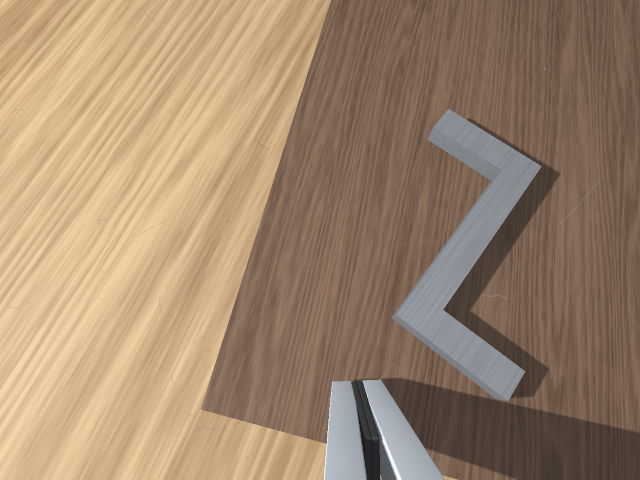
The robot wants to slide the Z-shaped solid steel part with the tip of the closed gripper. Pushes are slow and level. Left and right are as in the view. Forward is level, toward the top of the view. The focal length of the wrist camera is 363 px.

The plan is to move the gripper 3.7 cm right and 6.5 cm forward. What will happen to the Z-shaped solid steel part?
It slides, and turns clockwise by about 10° (seen from above).

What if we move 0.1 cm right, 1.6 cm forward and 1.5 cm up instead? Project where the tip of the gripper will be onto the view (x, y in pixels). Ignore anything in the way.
[361, 361]
